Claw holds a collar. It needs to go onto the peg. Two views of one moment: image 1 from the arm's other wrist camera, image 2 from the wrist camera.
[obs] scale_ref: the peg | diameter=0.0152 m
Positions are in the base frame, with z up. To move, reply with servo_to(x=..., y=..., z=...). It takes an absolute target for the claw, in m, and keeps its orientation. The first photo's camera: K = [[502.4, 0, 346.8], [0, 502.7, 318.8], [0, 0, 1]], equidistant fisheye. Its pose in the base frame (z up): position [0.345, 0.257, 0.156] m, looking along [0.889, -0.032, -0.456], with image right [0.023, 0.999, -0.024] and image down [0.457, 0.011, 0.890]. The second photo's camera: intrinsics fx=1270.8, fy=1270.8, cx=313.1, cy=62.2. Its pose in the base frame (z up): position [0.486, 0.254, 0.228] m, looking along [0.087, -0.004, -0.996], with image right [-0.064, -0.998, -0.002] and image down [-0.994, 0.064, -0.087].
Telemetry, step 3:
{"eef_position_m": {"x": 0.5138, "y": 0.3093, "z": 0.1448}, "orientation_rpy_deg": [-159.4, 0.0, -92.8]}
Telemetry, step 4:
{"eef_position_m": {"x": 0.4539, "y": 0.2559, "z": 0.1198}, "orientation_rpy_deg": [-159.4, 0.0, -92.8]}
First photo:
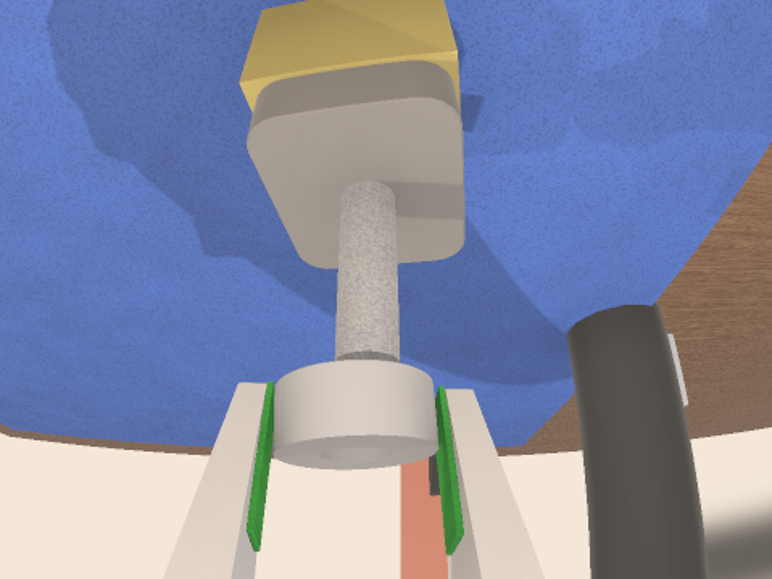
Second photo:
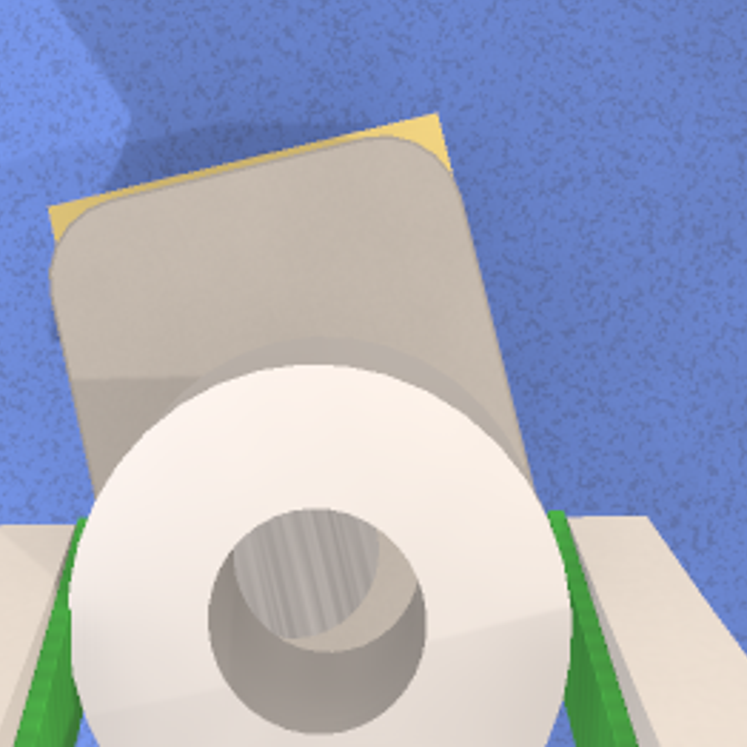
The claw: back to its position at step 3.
servo_to(x=0.5138, y=0.3093, z=0.1448)

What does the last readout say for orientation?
[-159.4, 0.0, -92.8]

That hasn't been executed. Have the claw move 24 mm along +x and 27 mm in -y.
servo_to(x=0.4779, y=0.2289, z=0.1198)
